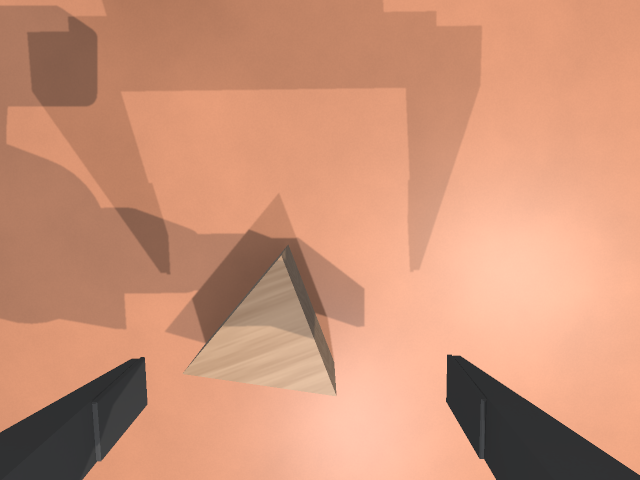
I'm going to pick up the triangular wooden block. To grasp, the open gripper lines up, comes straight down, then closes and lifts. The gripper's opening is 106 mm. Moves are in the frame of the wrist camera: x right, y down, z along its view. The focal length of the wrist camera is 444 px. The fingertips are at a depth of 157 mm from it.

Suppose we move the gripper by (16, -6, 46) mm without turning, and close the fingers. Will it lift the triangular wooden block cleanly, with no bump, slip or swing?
No

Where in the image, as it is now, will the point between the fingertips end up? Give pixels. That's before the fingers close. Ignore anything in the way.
(337, 334)

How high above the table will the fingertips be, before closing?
11 mm
